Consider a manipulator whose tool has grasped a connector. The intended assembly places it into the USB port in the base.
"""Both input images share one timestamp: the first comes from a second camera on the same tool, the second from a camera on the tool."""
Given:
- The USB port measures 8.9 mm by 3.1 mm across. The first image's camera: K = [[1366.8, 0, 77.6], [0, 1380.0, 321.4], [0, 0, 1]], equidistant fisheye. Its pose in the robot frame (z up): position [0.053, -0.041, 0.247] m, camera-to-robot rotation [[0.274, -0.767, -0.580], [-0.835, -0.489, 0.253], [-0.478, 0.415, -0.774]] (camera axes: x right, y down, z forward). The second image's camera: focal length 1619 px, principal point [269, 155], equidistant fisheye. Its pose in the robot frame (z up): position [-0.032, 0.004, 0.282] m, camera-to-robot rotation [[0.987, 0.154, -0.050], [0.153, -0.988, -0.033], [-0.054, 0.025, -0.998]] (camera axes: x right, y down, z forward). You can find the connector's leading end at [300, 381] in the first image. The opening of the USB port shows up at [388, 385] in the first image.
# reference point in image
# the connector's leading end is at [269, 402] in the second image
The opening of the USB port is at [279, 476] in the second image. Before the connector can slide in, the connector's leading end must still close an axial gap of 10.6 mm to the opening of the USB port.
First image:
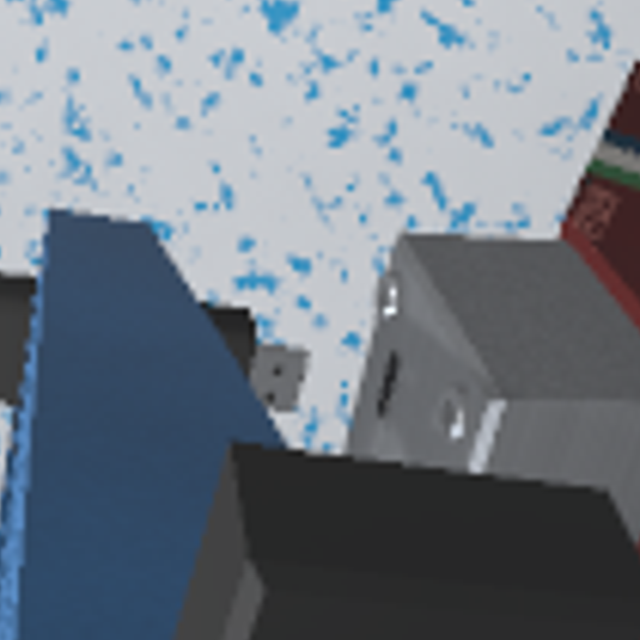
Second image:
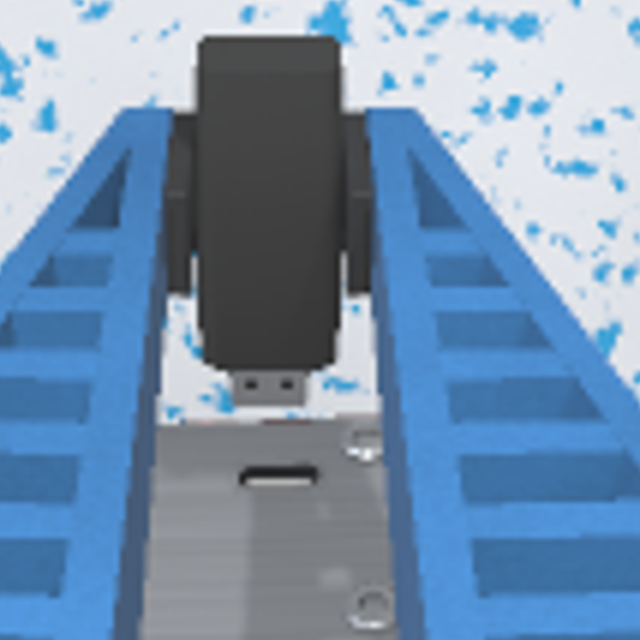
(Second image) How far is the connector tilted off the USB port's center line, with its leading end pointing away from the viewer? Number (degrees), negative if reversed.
-6
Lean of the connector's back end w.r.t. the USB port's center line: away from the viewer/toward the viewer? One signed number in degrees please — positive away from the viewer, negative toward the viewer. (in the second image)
6
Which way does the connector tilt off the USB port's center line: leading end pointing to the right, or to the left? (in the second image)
left
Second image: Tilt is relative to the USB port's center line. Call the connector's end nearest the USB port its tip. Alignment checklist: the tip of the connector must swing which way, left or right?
right
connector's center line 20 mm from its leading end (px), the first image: [130, 356]
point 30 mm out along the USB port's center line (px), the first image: [136, 380]
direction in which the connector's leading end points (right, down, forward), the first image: [0.99, 0.15, 0.08]
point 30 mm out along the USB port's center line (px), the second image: [257, 264]
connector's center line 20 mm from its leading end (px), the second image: [269, 240]
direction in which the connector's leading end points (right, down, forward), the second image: [0.00, 0.87, 0.50]
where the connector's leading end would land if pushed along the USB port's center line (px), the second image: [276, 470]
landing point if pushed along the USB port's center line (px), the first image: [385, 383]
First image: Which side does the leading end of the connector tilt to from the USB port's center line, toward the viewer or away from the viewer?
toward
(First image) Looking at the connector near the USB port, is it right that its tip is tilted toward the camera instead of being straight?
Yes
